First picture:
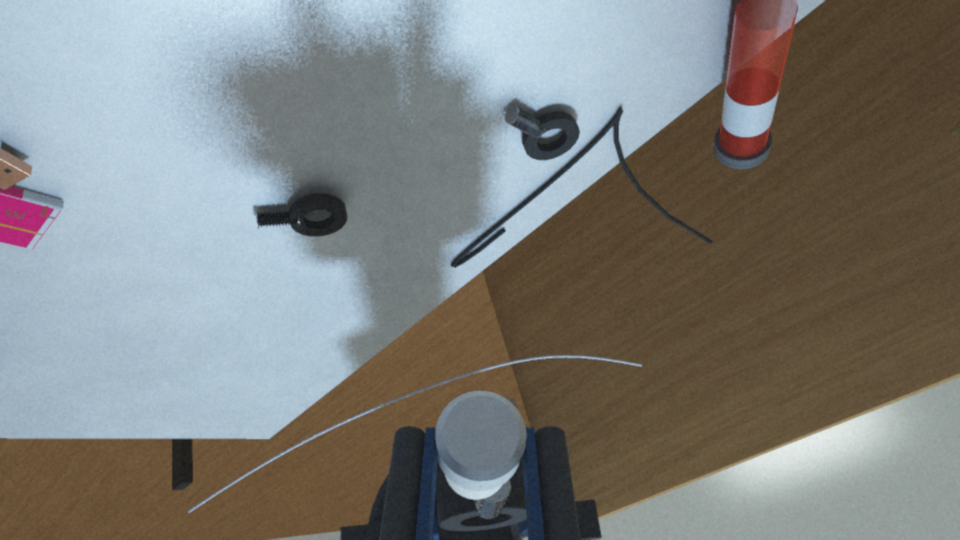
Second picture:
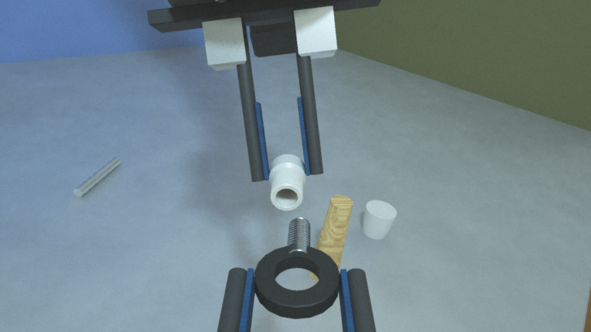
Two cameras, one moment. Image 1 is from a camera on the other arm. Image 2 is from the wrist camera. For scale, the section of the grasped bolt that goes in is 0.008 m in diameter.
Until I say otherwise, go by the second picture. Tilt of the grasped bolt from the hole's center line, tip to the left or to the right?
right
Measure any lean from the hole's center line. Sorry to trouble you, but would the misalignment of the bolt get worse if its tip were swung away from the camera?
Yes
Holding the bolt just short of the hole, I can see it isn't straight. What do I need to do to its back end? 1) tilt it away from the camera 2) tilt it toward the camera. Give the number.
1
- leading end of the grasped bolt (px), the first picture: [494, 484]
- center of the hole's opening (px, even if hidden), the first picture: [475, 466]
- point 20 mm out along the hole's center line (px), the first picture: [472, 488]
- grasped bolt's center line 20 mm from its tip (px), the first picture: [486, 505]
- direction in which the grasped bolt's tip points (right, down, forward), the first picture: [0.08, -0.56, -0.82]
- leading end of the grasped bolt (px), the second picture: [299, 225]
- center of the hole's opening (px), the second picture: [286, 198]
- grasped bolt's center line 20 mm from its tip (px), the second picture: [297, 264]
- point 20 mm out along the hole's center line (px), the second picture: [285, 230]
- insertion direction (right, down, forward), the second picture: [0.00, -0.50, 0.87]
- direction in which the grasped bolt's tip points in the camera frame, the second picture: [0.04, -0.47, 0.88]
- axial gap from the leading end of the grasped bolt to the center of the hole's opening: 18 mm
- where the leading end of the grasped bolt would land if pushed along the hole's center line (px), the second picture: [299, 197]
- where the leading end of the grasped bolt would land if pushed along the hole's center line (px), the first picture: [500, 465]
